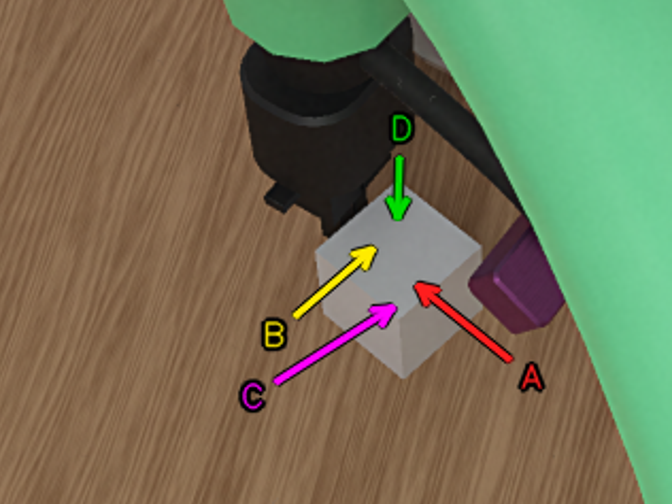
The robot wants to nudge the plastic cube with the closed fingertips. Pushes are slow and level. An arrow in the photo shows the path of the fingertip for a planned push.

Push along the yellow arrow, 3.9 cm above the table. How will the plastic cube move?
It slides, and turns clockwise by about 30° (seen from above).
